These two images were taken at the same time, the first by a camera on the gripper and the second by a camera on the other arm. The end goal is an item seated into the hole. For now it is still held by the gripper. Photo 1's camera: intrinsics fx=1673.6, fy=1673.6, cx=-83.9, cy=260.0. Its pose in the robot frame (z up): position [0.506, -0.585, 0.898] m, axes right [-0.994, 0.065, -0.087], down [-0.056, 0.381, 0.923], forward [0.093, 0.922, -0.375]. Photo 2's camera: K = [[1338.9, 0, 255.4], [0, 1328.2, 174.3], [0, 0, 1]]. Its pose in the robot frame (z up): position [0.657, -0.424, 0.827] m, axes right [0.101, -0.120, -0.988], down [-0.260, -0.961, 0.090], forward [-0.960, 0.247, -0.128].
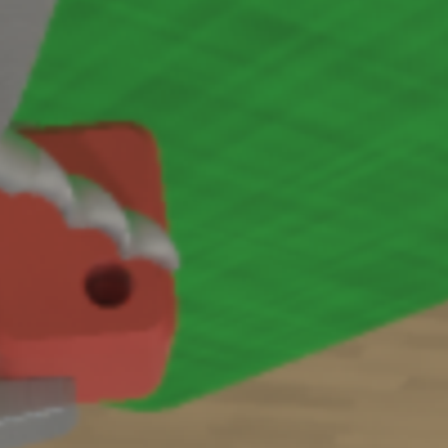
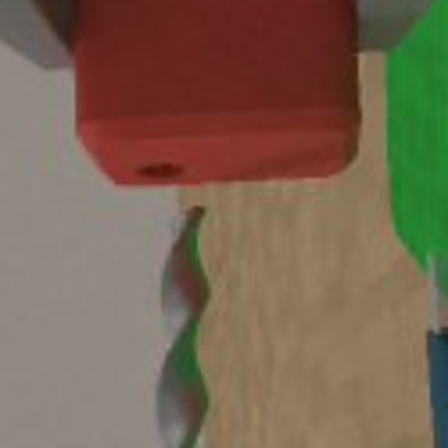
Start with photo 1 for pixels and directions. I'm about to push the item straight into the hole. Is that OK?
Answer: Not yet. Swing the item's rear end 25.5° right and 7.8° farther from the camera, pivoting on its leading end. Move the item 6 mm left and 4 mm closer to the camera. Then push it straight in.
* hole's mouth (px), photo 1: [108, 283]
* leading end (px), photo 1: [161, 254]
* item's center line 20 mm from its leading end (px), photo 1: [95, 213]
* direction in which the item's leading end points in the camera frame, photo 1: [0.51, 0.23, 0.83]
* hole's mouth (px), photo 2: [164, 172]
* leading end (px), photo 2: [187, 218]
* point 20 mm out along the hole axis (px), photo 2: [168, 337]
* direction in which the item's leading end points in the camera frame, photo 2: [-0.01, -0.75, 0.66]
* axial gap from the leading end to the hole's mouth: 4 mm
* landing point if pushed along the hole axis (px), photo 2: [186, 185]
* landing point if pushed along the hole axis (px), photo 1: [159, 264]
